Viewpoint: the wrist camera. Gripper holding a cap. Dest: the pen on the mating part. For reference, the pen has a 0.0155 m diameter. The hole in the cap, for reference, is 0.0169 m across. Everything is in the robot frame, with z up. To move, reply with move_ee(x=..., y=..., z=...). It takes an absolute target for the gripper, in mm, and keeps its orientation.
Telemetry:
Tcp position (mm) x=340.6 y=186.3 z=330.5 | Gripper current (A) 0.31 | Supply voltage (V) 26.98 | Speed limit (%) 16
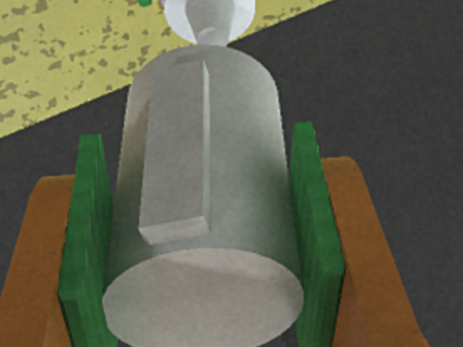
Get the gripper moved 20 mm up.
move_ee(x=340.6, y=186.3, z=350.5)
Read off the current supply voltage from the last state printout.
26.98 V
